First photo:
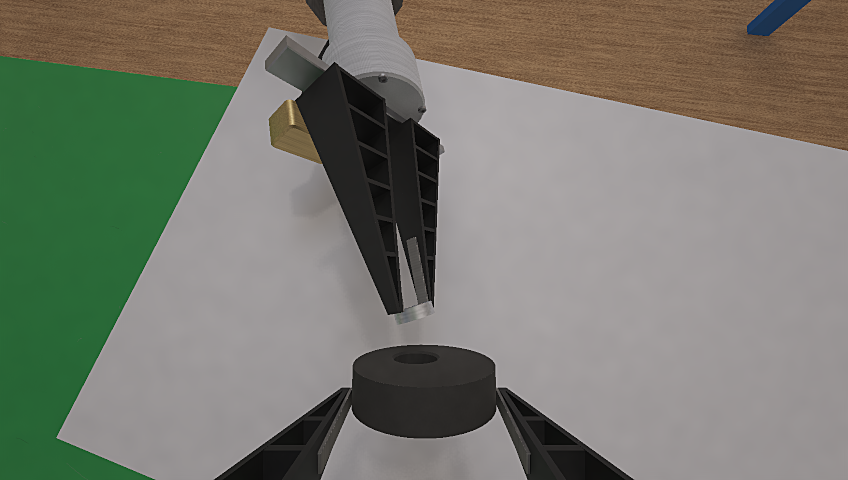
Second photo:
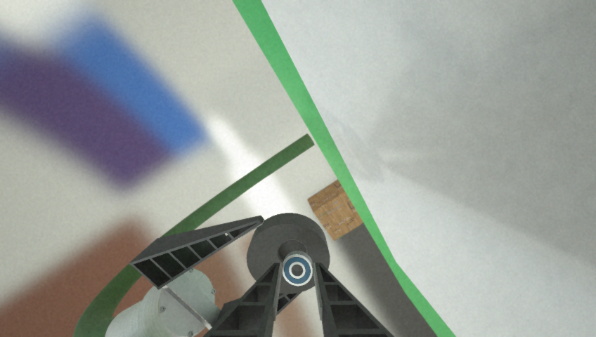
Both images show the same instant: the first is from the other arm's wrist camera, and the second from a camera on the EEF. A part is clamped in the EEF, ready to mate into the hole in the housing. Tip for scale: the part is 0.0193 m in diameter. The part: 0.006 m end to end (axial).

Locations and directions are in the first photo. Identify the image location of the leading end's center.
x=415, y=318
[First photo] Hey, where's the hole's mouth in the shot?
x=415, y=356
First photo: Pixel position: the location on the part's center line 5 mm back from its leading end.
x=412, y=308
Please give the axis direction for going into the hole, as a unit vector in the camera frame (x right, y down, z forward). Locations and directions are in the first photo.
[-0.01, 0.99, -0.12]
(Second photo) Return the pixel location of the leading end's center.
x=298, y=265
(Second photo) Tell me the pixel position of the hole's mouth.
x=292, y=252
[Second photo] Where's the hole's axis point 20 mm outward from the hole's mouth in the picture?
x=291, y=274
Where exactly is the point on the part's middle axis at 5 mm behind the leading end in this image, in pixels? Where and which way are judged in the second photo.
x=297, y=269
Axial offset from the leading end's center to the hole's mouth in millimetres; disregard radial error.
16 mm
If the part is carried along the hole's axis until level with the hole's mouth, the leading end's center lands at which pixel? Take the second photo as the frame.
x=298, y=249
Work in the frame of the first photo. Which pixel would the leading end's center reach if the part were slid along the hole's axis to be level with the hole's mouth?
x=415, y=353
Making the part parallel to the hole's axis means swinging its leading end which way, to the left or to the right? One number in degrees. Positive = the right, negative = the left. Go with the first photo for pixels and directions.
-17
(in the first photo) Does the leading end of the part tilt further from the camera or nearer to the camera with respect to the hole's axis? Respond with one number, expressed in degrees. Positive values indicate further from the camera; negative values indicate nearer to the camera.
-5
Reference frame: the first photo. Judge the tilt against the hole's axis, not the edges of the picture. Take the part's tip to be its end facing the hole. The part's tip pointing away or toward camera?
toward
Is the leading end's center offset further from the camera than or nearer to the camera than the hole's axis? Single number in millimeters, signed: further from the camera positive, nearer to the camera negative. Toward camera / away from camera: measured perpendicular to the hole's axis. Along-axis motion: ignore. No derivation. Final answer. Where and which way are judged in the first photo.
+5
